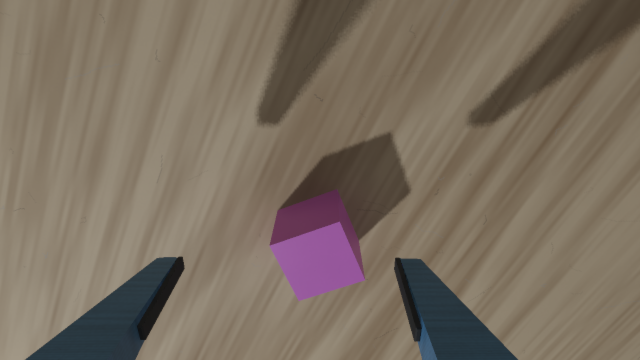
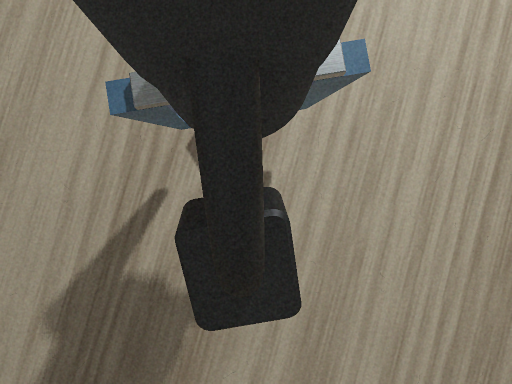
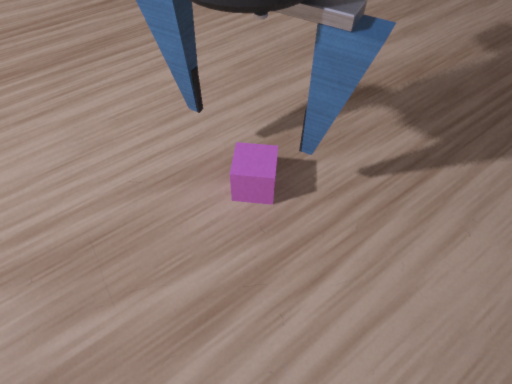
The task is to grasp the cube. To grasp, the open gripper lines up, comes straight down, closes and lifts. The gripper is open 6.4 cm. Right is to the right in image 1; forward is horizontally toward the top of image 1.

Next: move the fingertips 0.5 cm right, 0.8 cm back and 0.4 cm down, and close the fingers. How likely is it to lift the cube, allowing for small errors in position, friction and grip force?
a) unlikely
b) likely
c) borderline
a

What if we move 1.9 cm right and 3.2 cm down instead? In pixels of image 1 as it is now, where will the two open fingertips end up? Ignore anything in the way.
(261, 212) and (428, 212)
